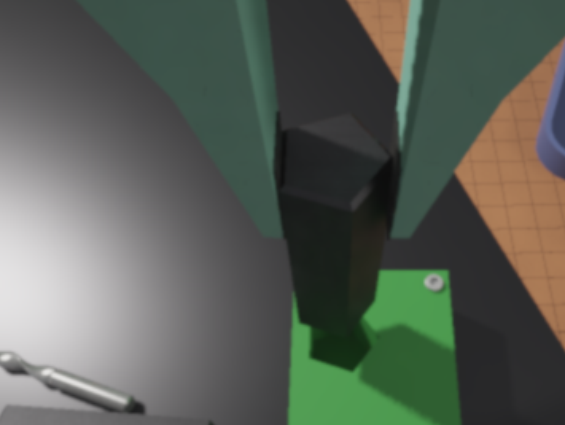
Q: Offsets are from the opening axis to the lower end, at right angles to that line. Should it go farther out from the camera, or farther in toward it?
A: Farther in toward the camera, 4 mm.
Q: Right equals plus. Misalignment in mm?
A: -3 mm
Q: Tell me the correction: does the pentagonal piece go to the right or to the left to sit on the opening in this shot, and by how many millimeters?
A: To the right, 3 millimeters
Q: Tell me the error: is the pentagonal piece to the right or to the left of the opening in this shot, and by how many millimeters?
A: To the left, 3 millimeters
